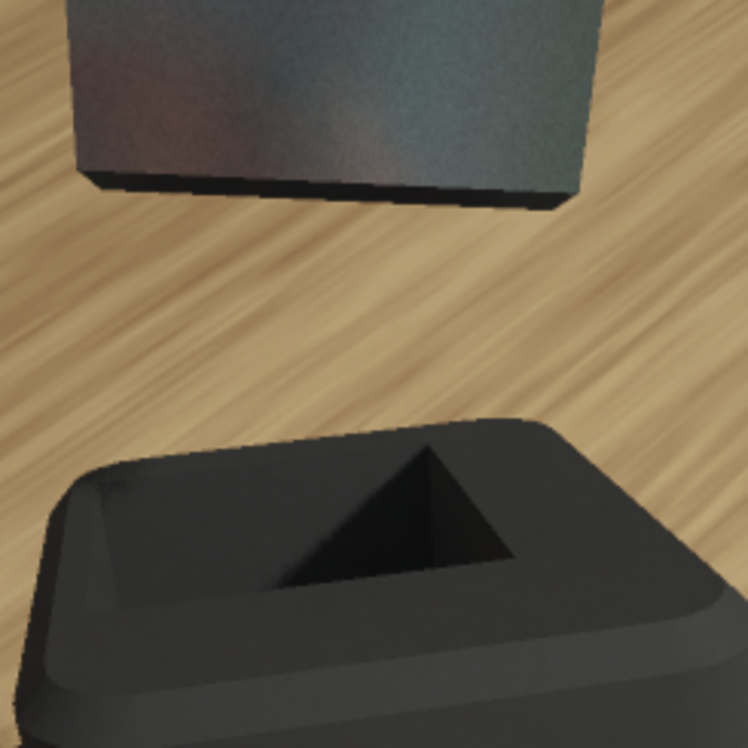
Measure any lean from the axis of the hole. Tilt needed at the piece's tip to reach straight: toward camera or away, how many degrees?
Toward, 2°
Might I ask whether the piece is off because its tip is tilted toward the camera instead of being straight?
No
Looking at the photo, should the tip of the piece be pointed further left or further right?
It should be pointed further right.
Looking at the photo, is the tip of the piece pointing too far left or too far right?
It's pointing too far left.
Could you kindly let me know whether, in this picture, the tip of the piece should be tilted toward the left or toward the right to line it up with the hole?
The tip should be tilted toward the right.
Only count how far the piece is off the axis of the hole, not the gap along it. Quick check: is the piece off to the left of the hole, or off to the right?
It's off to the right.
